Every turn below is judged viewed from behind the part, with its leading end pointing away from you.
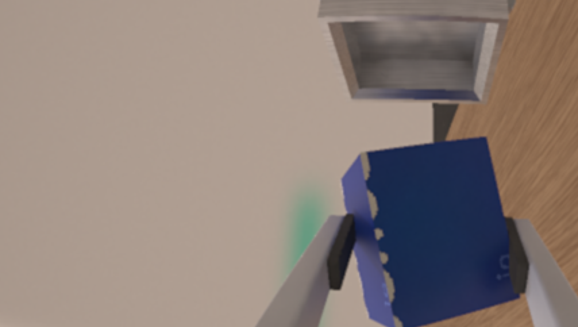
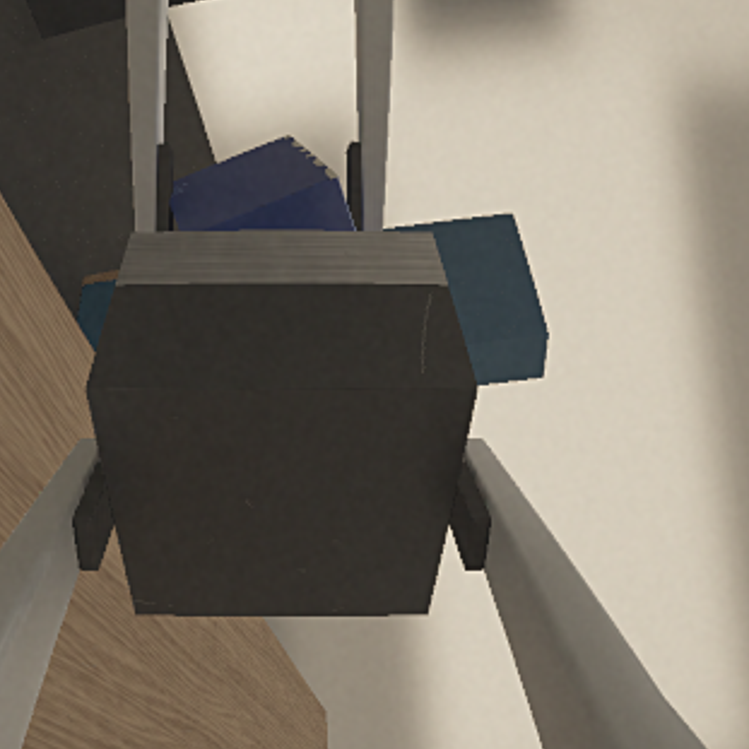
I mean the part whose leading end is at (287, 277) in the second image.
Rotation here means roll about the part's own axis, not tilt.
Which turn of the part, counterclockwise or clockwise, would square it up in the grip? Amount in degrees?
Counterclockwise, 19°

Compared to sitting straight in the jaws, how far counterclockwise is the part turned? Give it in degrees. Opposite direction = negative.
-19
